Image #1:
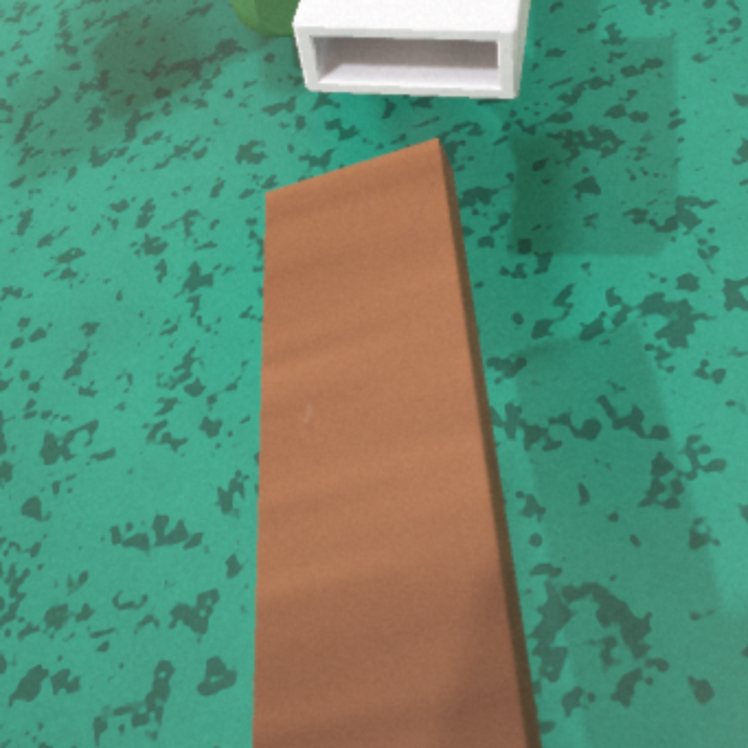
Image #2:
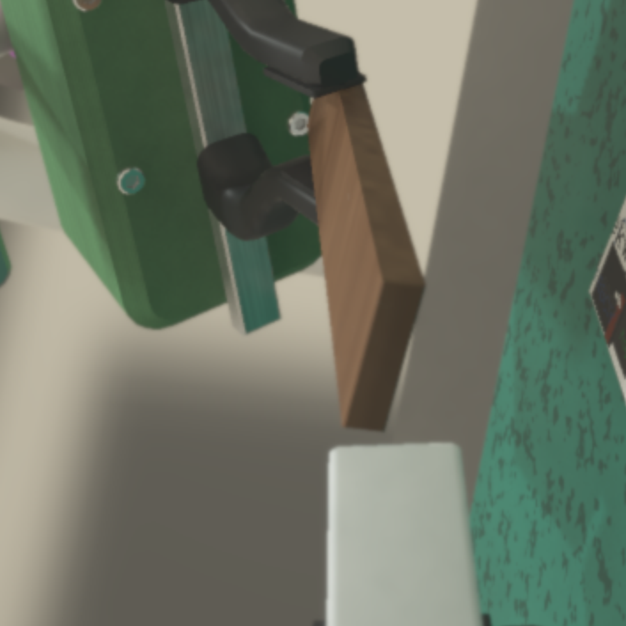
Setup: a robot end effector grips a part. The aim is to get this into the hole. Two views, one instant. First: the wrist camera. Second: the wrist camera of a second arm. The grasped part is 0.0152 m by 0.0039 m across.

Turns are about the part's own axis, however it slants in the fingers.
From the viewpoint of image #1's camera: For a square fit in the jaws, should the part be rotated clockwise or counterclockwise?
Clockwise
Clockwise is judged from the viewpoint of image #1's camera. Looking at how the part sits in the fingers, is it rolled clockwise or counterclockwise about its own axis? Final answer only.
Counterclockwise
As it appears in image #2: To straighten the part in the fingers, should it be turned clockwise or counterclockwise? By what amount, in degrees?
Counterclockwise, 21°
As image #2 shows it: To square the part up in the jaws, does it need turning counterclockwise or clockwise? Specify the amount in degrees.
Counterclockwise, 21°
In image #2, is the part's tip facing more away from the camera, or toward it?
Toward
